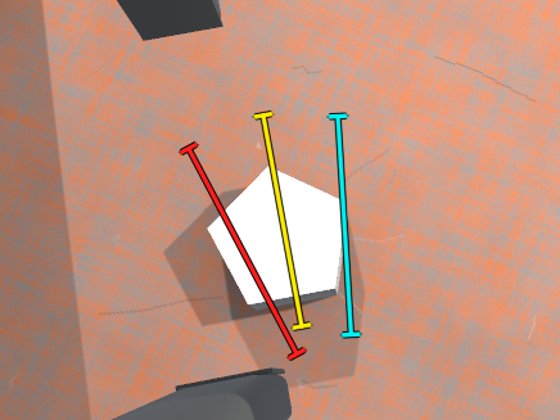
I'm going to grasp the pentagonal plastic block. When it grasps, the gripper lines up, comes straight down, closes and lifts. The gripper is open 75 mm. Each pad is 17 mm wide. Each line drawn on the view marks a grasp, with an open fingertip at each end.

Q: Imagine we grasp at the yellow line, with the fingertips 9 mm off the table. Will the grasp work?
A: Yes.
